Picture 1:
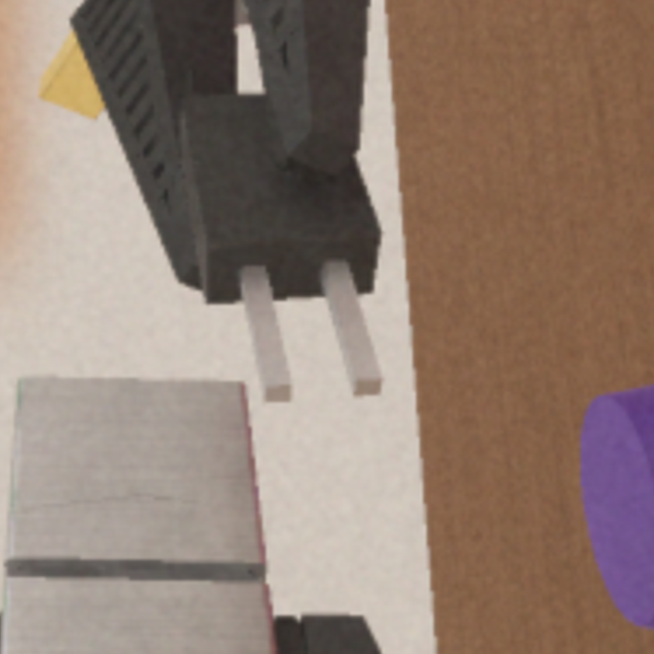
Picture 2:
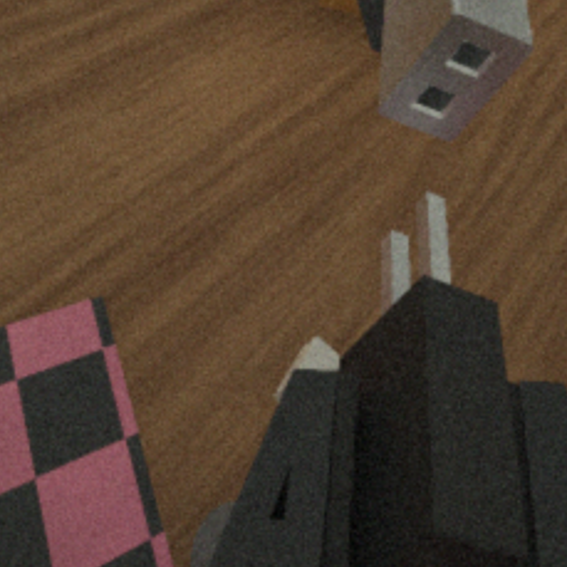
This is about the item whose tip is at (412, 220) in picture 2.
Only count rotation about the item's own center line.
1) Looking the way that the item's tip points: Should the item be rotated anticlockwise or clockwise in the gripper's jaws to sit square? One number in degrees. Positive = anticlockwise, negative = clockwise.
29
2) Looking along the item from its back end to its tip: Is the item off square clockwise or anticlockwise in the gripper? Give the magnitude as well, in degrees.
29 deg clockwise
